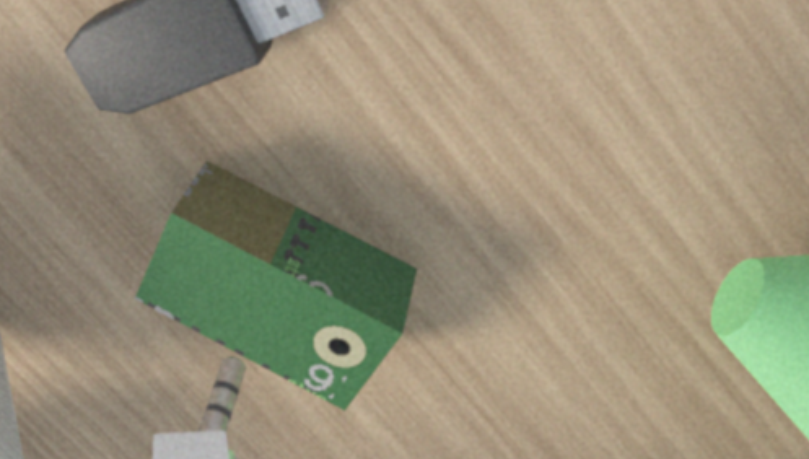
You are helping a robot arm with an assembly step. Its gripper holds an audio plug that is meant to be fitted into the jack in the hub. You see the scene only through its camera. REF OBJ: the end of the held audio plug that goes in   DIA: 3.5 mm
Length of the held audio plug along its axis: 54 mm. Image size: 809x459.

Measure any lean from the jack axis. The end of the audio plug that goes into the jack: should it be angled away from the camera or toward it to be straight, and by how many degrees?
Away from the camera, 14.0°
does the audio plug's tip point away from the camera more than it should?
no
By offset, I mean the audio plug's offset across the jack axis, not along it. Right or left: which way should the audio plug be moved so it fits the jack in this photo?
right
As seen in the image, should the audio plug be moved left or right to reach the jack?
Right
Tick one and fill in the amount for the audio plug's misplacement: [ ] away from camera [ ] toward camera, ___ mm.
Toward camera, 17.1 mm
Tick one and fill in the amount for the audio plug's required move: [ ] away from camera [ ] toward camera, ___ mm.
Away from camera, 17.1 mm
